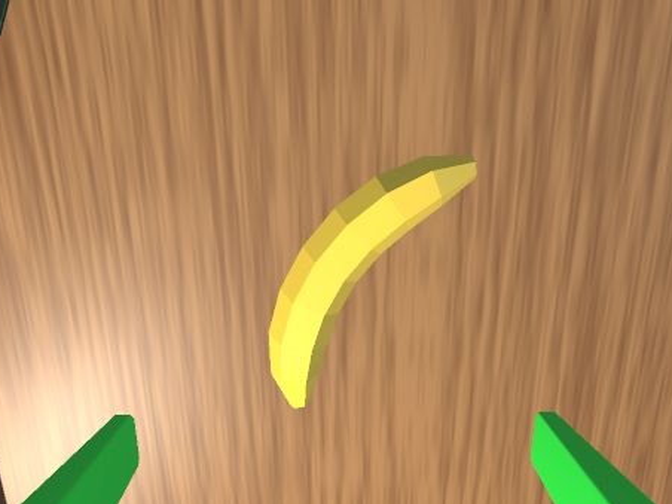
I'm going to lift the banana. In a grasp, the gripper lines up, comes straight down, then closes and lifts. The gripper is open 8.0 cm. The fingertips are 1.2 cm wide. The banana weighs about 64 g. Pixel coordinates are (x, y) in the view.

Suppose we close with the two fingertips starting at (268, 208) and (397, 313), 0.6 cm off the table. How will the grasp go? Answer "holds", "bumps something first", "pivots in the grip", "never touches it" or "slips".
holds
